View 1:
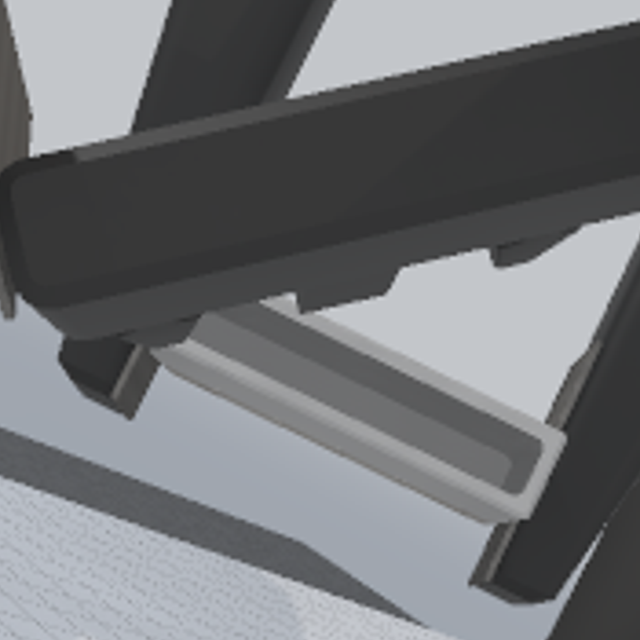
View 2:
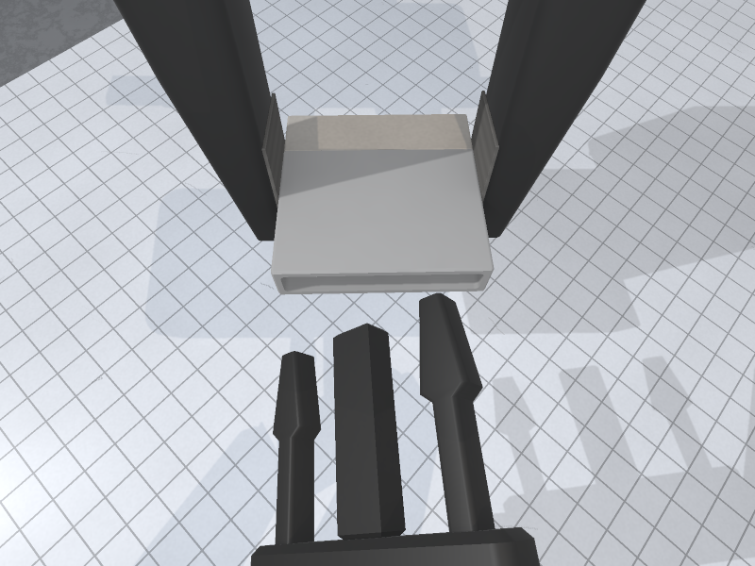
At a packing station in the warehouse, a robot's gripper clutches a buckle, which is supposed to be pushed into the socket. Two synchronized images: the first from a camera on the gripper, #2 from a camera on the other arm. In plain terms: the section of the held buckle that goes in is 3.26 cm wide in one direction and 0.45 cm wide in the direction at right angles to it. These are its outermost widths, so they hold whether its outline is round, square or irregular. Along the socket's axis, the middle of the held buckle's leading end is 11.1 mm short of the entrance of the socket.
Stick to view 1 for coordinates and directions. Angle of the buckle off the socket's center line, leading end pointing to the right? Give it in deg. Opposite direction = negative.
-2
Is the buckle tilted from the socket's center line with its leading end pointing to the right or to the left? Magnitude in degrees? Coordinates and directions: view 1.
2 degrees left
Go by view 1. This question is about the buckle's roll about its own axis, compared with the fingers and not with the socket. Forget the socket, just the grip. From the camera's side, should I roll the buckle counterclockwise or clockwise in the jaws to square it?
clockwise
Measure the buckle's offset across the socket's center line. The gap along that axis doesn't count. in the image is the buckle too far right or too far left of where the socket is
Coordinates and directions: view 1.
too far left
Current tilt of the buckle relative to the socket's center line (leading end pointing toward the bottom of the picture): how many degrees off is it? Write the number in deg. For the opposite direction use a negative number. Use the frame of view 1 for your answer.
-1
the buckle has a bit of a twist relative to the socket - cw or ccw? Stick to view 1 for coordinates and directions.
ccw
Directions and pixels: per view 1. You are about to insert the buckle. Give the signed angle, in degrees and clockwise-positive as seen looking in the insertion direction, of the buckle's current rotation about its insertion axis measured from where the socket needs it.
-39°
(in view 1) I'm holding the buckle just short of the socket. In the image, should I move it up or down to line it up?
down
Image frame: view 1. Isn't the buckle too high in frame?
Yes
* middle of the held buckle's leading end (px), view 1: (335, 275)
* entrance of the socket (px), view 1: (346, 379)
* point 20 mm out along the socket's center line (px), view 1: (347, 350)
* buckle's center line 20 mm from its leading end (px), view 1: (348, 230)
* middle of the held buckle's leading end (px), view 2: (360, 332)
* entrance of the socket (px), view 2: (382, 283)
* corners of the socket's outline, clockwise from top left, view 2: (279, 277), (485, 273), (478, 288), (285, 292)
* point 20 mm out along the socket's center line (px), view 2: (386, 404)
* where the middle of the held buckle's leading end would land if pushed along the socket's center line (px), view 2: (360, 266)
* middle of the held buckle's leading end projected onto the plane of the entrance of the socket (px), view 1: (335, 298)
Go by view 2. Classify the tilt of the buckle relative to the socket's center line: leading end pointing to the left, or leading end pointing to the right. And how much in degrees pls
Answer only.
3 degrees left
